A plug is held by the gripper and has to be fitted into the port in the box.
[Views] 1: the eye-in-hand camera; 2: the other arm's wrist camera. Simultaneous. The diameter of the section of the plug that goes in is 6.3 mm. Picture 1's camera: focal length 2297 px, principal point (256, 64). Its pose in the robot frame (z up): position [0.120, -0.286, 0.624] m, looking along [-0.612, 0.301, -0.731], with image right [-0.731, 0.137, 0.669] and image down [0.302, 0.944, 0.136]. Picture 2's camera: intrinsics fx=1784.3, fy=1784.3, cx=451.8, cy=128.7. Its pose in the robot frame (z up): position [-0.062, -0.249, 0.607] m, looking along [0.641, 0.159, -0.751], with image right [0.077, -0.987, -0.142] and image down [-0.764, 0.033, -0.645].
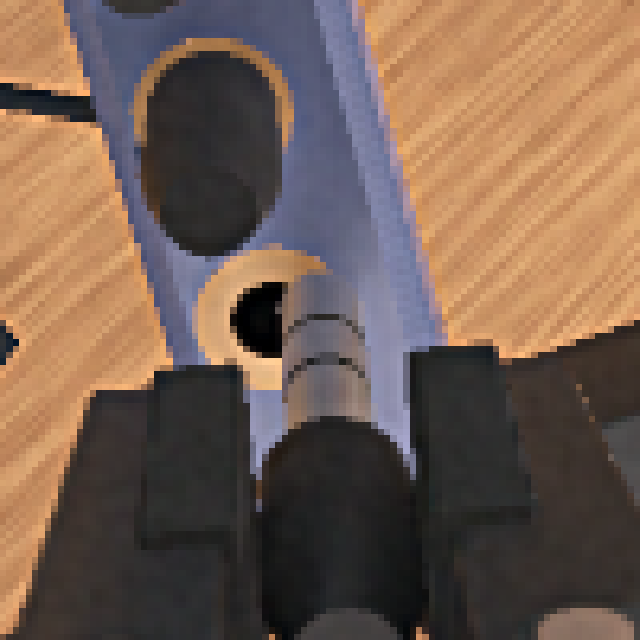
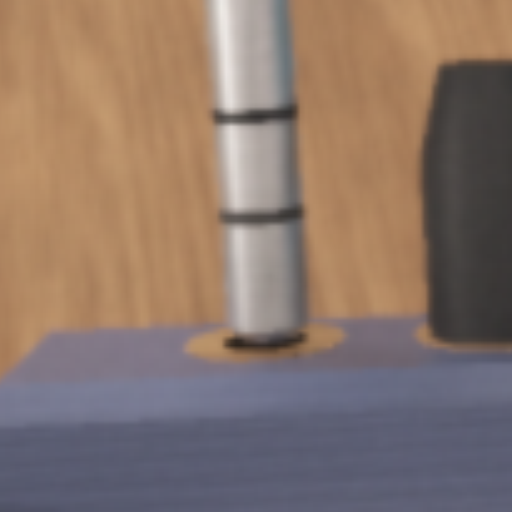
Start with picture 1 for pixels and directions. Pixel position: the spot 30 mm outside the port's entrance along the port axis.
(278, 503)
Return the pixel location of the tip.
(319, 303)
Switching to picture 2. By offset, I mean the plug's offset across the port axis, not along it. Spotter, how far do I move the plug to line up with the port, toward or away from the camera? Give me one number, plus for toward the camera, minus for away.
-4 mm
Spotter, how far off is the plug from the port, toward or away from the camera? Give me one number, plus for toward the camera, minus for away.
+4 mm
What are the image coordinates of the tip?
(270, 334)
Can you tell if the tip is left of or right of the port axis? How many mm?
0 mm
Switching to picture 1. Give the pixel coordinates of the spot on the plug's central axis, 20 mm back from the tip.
(329, 418)
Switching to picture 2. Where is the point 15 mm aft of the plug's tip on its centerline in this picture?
(257, 138)
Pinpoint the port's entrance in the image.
(265, 340)
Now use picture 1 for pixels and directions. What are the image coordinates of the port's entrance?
(272, 320)
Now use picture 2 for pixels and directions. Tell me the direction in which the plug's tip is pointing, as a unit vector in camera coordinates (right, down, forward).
[0.05, 0.99, 0.13]
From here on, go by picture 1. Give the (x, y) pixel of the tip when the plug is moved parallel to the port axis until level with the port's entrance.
(319, 296)
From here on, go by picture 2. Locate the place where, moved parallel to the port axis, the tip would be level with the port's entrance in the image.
(271, 353)
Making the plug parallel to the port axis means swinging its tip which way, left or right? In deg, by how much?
0 degrees
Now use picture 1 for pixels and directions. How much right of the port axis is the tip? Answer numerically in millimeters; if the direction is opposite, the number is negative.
4
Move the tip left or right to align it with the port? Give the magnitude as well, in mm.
4 mm left
